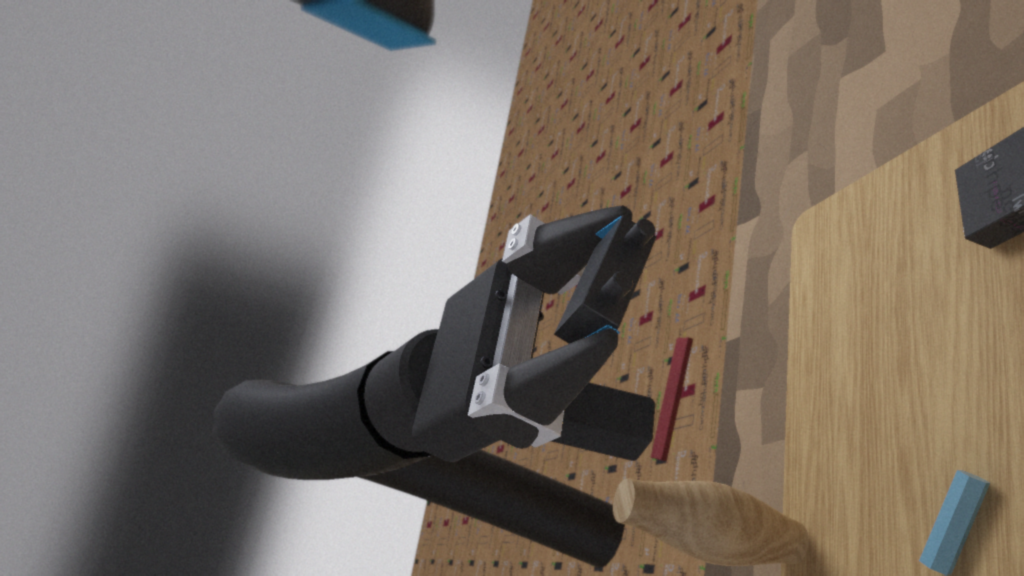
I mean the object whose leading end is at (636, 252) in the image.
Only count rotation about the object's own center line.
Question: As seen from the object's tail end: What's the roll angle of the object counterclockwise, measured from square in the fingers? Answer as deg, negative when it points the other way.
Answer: +13.5
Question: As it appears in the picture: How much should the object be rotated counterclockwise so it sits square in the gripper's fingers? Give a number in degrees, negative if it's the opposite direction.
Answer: +13.5
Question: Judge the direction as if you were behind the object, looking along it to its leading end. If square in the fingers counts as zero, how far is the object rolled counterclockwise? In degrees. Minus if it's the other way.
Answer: +13.5
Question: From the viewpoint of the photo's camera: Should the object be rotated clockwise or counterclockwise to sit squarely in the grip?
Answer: Counterclockwise
